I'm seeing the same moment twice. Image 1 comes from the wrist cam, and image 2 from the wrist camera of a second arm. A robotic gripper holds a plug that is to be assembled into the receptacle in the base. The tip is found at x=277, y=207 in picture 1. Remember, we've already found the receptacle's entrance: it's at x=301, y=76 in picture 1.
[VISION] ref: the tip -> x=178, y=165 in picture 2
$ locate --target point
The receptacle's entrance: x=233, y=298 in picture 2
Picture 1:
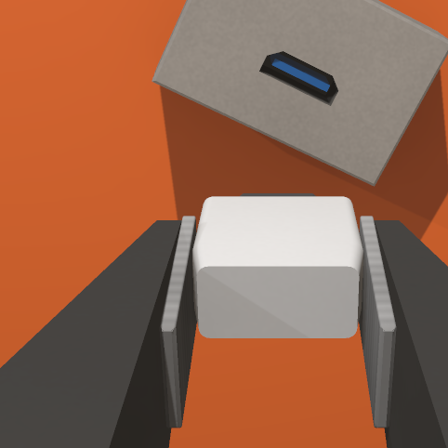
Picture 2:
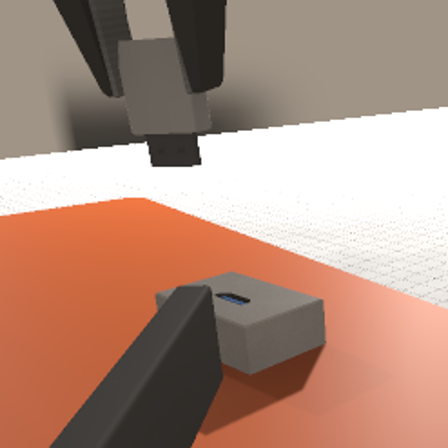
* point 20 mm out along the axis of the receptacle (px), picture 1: x=311, y=101
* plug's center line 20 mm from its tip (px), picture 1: x=277, y=260
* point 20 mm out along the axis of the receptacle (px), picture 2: x=226, y=235
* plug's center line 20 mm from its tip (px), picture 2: x=164, y=89
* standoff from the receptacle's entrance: 41.9 mm
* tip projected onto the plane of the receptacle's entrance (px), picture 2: x=197, y=307
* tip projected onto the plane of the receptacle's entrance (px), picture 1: x=265, y=132

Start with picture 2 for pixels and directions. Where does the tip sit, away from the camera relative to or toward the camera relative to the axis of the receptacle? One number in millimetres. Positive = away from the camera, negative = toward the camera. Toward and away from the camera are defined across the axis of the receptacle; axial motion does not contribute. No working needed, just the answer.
-5.7

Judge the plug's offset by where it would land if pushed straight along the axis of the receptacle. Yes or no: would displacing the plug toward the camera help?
No

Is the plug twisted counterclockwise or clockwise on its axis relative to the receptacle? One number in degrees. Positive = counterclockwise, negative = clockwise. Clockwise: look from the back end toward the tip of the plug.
26

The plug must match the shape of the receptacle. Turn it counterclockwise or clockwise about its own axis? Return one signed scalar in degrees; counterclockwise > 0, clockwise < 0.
-26

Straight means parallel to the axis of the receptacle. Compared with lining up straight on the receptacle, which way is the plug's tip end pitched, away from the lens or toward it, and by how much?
Toward the lens, 2°

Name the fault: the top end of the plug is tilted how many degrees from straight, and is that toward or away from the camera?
2 degrees away from the camera

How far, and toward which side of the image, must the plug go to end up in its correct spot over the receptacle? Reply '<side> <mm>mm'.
right 10.8mm

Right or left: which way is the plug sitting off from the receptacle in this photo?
left

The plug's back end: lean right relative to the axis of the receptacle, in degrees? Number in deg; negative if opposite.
-2

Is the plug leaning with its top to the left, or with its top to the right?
Top to the left

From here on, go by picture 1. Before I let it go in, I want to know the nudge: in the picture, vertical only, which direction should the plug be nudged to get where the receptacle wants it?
Up

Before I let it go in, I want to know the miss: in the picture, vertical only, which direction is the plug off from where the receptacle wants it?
Down
